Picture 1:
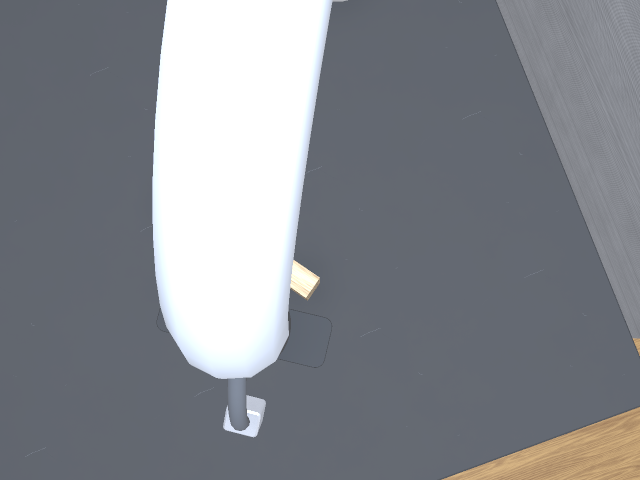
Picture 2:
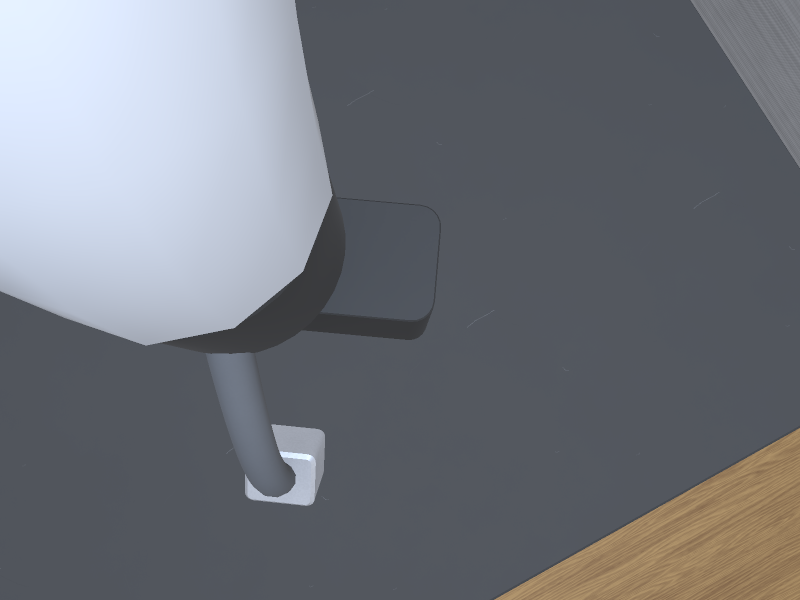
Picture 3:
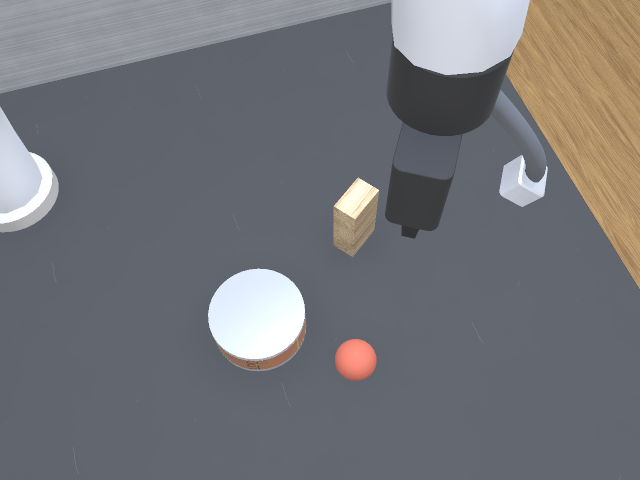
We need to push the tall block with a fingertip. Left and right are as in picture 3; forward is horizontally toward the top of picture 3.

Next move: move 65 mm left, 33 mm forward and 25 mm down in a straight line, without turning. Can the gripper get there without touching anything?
No
